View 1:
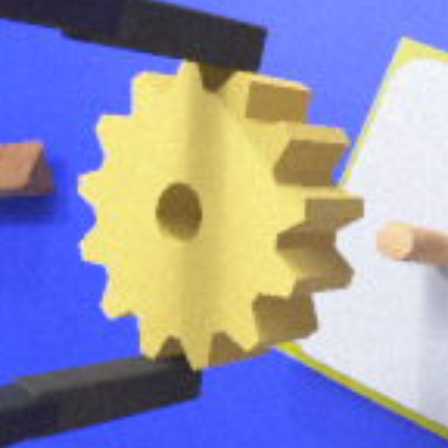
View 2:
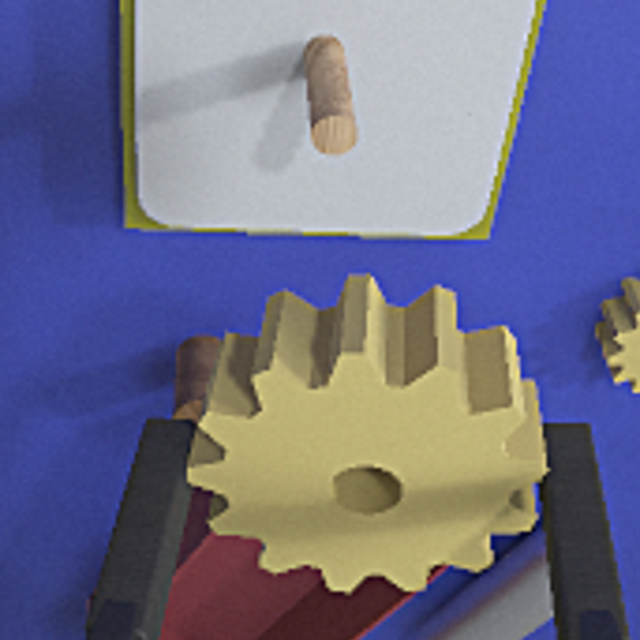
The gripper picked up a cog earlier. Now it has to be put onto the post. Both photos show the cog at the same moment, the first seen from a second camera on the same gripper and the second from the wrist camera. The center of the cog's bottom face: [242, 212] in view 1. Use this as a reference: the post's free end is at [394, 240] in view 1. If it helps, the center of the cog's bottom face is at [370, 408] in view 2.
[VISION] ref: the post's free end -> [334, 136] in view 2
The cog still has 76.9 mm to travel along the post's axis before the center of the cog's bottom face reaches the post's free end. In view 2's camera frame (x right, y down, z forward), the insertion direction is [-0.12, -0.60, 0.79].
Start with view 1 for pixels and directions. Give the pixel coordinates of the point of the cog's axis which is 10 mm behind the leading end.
[206, 213]
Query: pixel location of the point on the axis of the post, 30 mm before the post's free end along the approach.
[346, 232]
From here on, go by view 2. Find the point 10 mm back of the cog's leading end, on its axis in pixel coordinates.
[368, 454]
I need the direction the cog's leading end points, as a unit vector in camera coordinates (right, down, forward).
[0.02, -0.52, 0.86]
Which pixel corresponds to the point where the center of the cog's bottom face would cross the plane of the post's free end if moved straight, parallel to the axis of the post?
[334, 136]
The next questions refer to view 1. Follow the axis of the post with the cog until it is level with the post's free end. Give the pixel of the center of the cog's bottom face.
[394, 240]
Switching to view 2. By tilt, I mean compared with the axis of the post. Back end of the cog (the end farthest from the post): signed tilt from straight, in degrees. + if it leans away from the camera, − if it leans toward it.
-7°
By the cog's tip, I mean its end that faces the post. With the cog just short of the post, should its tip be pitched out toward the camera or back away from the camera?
Out toward the camera
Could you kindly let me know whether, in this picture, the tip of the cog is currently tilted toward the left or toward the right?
The tip is tilted toward the right.
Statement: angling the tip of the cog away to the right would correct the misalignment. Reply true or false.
false
